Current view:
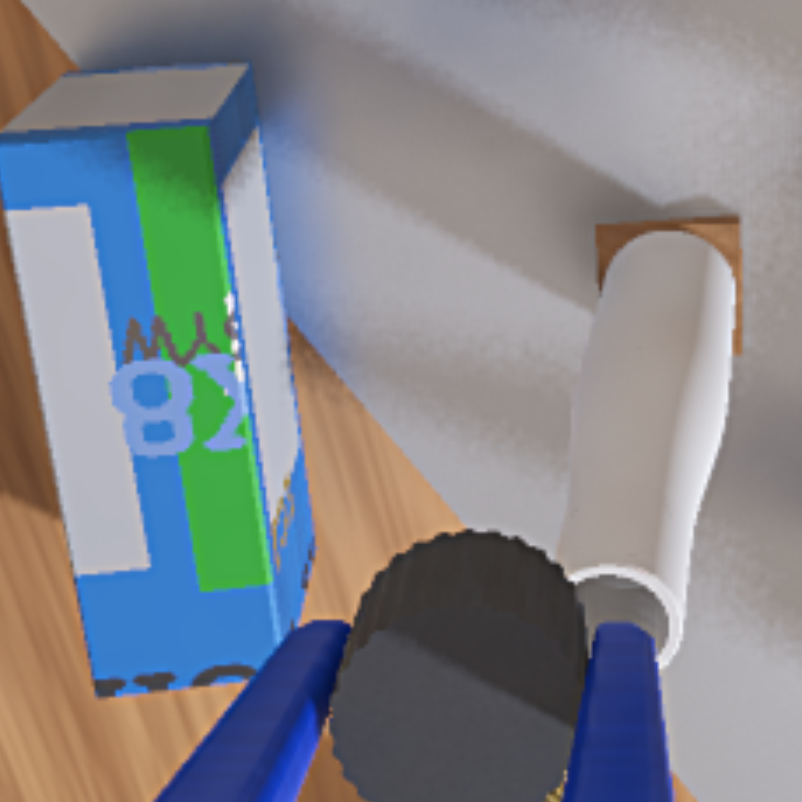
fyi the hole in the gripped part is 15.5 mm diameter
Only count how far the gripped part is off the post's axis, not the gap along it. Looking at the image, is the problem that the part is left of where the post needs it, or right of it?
It's left of it.

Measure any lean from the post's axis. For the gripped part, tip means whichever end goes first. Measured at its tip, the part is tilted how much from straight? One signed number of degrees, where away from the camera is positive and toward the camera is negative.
+8°

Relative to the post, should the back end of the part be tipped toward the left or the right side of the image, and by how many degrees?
Toward the left side, 6 degrees

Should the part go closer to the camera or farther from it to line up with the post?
Farther
